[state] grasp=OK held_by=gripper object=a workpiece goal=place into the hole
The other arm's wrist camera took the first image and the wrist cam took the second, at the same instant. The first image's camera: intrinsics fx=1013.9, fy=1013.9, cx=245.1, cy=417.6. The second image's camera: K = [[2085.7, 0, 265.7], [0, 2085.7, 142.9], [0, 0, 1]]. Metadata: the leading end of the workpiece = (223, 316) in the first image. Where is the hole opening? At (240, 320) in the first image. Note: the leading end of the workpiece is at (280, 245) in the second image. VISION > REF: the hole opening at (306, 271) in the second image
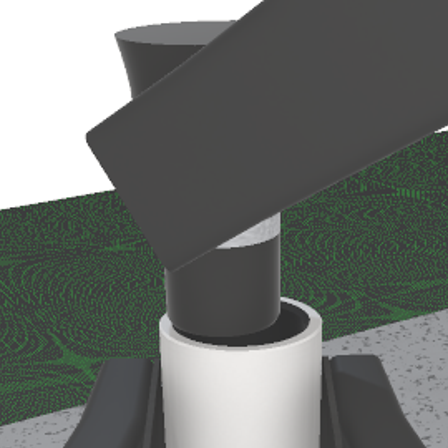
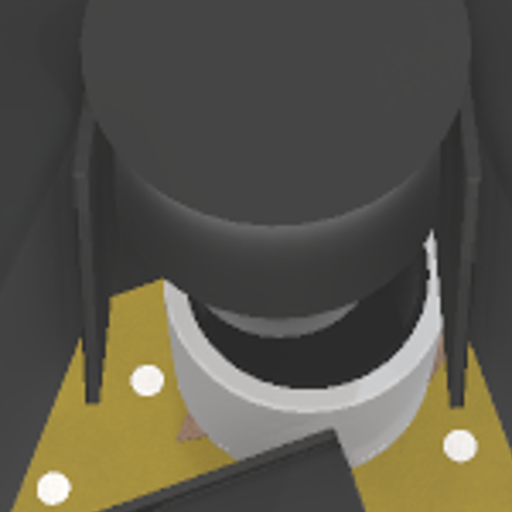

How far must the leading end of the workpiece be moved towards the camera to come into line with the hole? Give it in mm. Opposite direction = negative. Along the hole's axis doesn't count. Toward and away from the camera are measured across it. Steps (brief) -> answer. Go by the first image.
The first image: tip at (223, 316), hole at (240, 320)
The second image: tip at (280, 245), hole at (306, 271)
Let g be the gap along the axis, d the offset away from the first image's camera, and s the offset to the right in the first image
s ≈ -3.0 mm
In the first image it looks 0.8 mm out along the axis: 0.93 g + 0.36 d = 0.8
In the second image it looks -2.8 mm across the axis (right is positive): 0.93 d + 0.38 s = -2.8
Solving: g = 1.6 mm, d = -1.8 mm
Answer: -1.8
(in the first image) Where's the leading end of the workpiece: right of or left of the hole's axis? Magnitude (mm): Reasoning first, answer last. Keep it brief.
Tip at (223, 316), hole at (240, 320)
Gap along the axis ≈ 1.5 mm
Pushed straight in, it lands at (223, 323)
Its miss has a component of 16.8 px left
Scale that way ≈ 5.53 px/mm
Offset = 16.8 / 5.53 = 3.0 mm
Answer: Left, 3.0 mm
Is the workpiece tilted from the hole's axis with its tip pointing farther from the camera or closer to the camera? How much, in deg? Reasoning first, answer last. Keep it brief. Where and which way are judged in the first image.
If it were straight, the workpiece would be seen about 69° from end-on
It's seen about 68° from end-on
Its tail end leans 69 - 68 = 1° closer to the camera, so its tip points farther from the camera
Answer: Farther, 1 degree
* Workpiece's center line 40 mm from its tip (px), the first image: (216, 84)
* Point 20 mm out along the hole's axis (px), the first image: (238, 211)
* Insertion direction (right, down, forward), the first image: [0.01, 0.89, 0.45]
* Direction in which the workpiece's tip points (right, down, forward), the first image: [0.02, 0.89, 0.46]
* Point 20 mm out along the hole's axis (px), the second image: (310, 200)
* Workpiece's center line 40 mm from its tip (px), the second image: (276, 83)
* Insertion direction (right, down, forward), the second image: [0.00, 0.39, 0.92]
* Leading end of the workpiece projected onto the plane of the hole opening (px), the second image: (280, 250)
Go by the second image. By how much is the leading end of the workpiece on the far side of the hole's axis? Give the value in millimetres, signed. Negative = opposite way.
+2.2
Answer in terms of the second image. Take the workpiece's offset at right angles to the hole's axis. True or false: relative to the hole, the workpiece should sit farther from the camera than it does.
False
